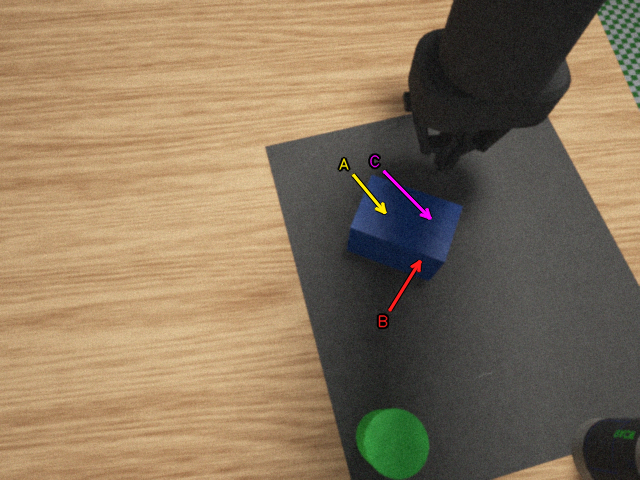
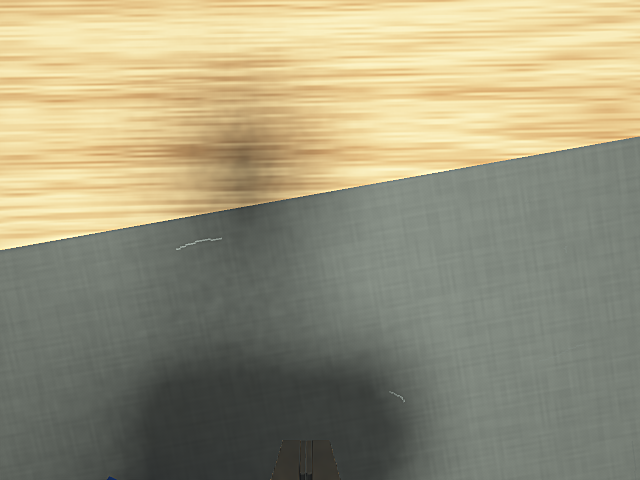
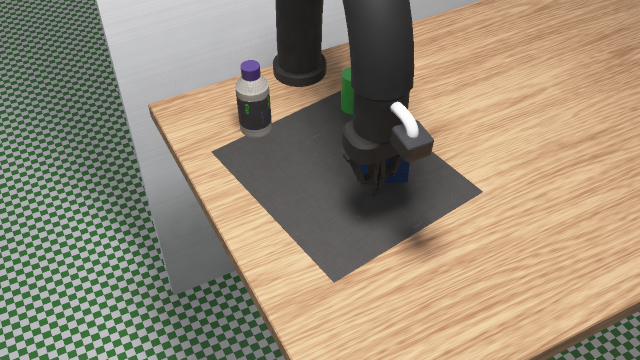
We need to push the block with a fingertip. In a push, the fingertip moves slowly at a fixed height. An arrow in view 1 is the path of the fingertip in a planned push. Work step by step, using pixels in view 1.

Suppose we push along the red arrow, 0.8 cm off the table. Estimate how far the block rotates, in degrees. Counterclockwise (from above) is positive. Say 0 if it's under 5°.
Center of mass: (401, 229)
Path: (390, 309) to (419, 261)
Looking along the push, its line passes 2.5 cm right of the center of mass.
Pushing on the right turns it counterclockwise.
Answer: 26
